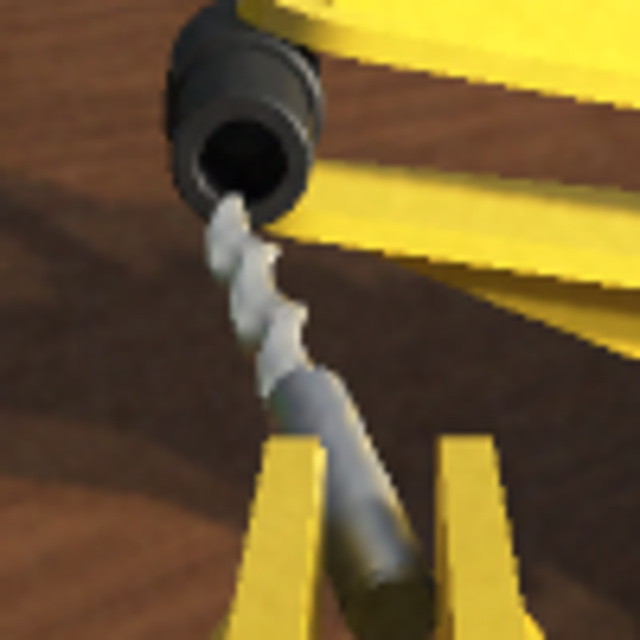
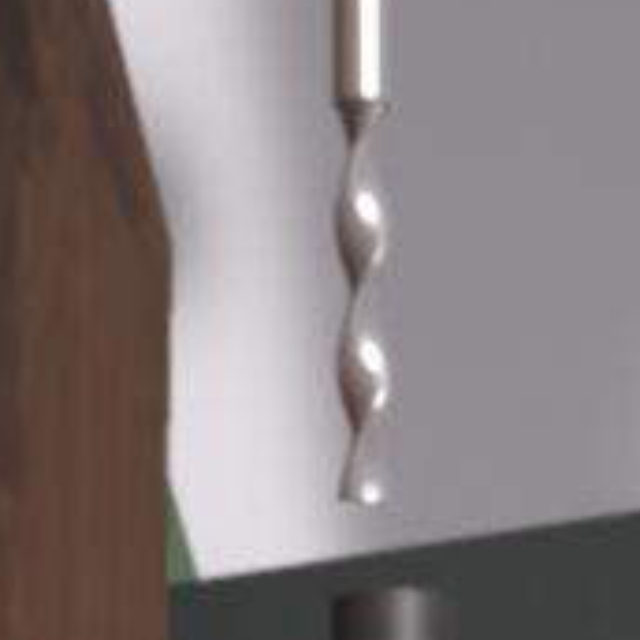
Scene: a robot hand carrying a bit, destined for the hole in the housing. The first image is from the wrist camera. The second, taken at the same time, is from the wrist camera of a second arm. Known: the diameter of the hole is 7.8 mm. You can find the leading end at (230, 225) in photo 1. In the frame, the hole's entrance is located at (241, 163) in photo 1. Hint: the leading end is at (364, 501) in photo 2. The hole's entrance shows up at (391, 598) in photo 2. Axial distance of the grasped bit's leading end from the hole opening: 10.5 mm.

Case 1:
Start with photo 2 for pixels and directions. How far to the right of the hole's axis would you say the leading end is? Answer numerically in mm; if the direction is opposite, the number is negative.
-3

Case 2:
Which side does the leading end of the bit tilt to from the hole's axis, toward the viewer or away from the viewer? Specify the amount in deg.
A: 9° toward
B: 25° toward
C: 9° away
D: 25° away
C

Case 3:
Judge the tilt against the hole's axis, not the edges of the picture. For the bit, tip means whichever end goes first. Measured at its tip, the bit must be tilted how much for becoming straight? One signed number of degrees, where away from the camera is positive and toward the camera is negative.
-9°

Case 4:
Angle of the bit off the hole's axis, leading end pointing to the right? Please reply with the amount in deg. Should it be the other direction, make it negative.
1
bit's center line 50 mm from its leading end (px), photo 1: (330, 459)
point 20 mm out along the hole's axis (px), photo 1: (239, 223)
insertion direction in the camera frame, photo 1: [-0.02, -0.36, 0.93]
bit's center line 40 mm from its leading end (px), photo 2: (361, 109)
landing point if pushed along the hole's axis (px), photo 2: (364, 598)
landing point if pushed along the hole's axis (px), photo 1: (231, 193)

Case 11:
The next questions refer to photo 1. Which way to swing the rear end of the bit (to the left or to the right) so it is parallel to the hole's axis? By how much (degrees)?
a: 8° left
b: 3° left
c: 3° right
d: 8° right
a

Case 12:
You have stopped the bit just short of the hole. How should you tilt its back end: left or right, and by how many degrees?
Left, 8°

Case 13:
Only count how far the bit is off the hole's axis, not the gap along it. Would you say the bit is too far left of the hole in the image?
Yes

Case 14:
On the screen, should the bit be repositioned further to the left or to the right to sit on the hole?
It should be repositioned further to the right.
